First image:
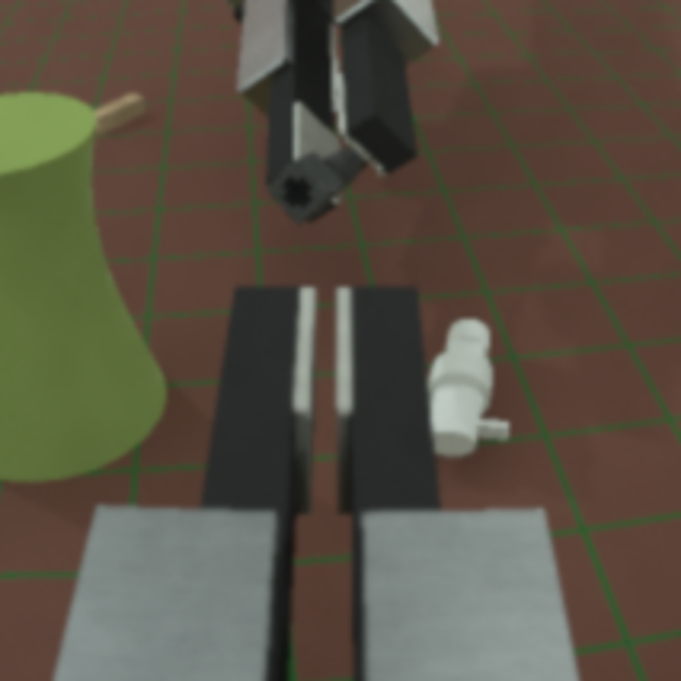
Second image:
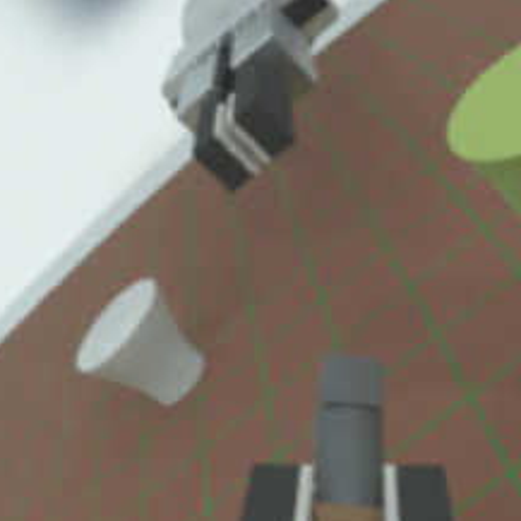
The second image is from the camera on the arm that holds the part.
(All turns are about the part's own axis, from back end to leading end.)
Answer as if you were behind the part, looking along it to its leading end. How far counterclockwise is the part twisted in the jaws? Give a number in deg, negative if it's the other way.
-12
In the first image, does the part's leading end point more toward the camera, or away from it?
Toward
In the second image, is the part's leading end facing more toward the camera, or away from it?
Away
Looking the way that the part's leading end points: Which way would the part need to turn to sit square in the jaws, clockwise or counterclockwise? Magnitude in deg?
12° counterclockwise
